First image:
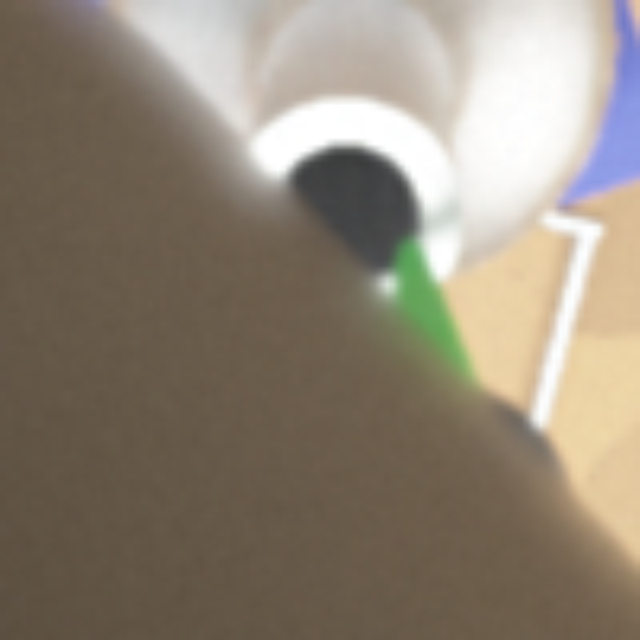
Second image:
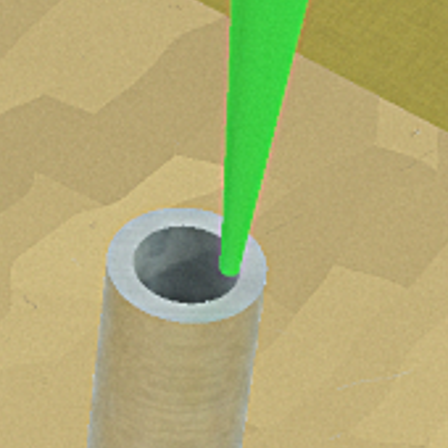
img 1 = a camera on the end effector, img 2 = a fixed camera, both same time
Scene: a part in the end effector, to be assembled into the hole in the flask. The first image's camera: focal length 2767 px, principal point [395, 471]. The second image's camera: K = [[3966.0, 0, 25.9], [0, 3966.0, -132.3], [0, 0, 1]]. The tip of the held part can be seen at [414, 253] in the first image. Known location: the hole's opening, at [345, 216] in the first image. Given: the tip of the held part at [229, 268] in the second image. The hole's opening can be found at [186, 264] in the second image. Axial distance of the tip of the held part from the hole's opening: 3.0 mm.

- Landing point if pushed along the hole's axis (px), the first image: [413, 243]
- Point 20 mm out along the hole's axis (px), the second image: [205, 118]
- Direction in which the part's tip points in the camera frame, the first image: [-0.01, -0.32, 0.95]

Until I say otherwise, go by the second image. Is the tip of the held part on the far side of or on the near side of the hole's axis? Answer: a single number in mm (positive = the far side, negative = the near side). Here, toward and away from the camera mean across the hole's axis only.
-3

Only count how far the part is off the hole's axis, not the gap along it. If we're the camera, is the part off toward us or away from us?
toward us
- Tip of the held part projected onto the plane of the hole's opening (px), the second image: [227, 290]

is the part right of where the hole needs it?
yes

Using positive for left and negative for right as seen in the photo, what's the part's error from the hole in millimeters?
-4 mm
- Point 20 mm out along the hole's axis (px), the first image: [340, 287]

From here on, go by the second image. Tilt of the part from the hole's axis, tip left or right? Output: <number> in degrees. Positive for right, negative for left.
0
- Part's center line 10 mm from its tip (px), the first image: [416, 290]
